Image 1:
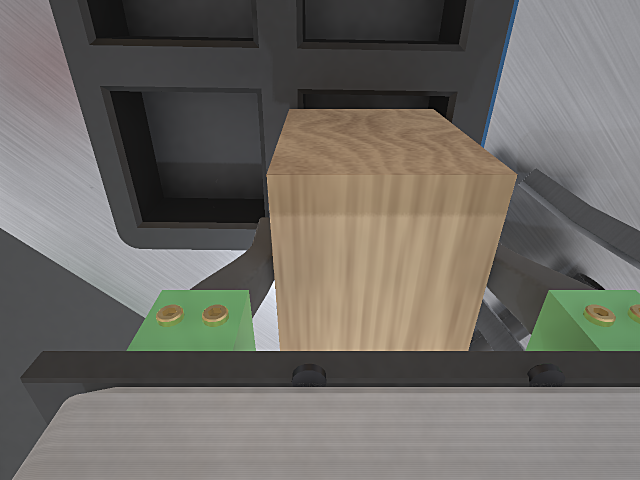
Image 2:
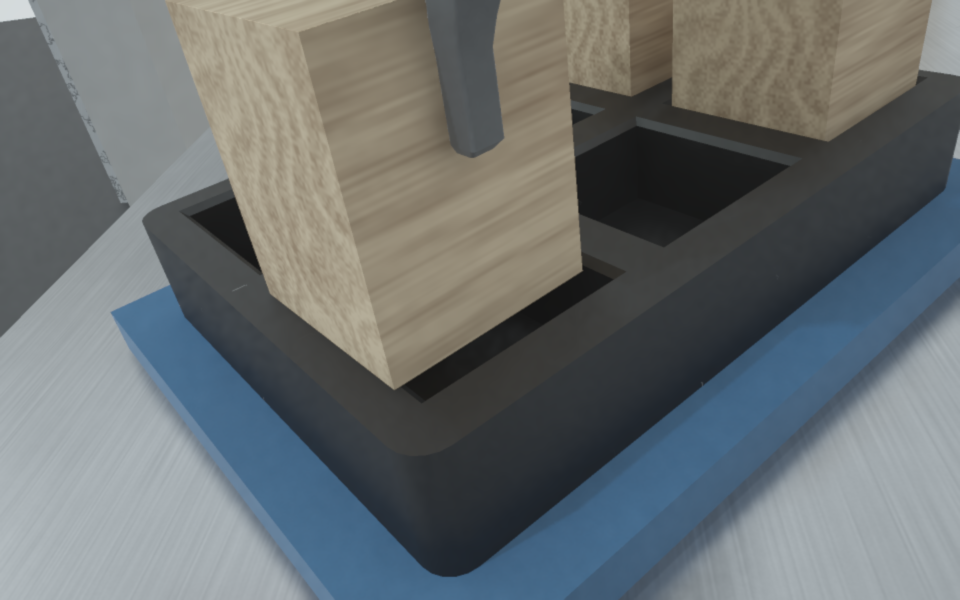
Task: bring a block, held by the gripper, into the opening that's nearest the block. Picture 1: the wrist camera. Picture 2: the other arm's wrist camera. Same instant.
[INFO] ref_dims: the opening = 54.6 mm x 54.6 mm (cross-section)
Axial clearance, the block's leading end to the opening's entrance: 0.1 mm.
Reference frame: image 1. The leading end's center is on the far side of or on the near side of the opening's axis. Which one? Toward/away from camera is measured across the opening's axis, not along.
far side

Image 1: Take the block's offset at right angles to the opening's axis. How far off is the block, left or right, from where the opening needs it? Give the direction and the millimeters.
6 mm left

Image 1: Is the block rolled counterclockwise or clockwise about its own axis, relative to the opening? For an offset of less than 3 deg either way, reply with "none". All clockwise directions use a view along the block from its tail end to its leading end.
none

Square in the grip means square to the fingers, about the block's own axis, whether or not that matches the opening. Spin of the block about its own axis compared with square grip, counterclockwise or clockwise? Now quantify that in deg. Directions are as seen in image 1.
0.0 deg

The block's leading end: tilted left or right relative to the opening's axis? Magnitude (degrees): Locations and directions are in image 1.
0.0 deg
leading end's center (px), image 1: (357, 177)
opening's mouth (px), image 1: (370, 167)
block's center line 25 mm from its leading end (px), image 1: (363, 202)
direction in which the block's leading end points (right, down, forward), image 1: [0.00, -0.50, 0.86]
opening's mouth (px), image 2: (448, 283)
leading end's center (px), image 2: (421, 282)
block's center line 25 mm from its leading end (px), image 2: (401, 188)
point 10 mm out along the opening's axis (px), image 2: (441, 246)
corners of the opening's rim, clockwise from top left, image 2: (293, 293), (465, 206), (614, 272), (423, 393)
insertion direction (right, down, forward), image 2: [0.14, 0.82, 0.56]
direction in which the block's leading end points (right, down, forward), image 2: [0.14, 0.82, 0.56]
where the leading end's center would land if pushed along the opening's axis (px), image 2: (421, 283)
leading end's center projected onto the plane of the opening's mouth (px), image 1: (357, 177)
